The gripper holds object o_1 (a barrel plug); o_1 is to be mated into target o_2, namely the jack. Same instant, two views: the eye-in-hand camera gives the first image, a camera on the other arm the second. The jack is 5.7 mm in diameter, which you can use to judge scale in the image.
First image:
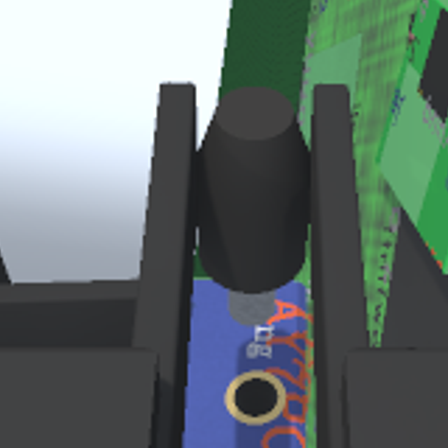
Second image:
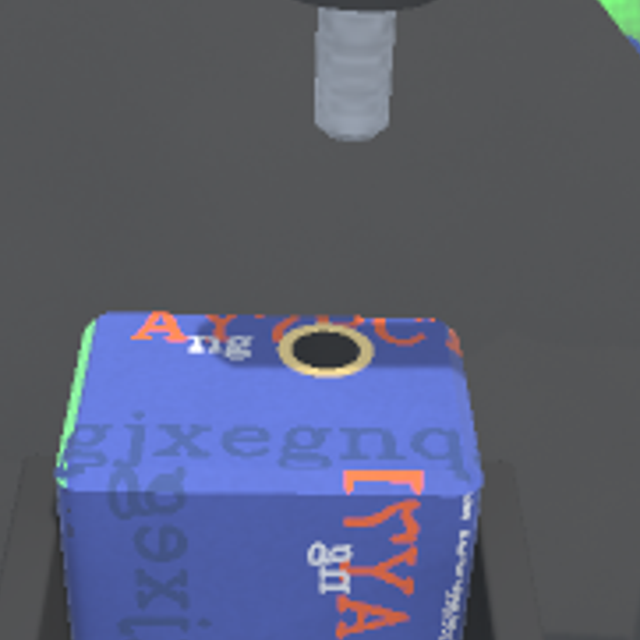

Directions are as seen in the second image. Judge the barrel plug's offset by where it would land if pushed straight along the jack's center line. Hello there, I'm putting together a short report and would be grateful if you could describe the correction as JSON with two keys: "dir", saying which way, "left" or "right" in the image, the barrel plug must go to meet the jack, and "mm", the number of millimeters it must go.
{"dir": "left", "mm": 1}
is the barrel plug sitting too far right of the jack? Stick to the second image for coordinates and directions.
yes
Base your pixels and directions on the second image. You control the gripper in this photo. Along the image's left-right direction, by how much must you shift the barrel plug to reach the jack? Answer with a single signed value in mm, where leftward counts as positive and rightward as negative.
+1 mm
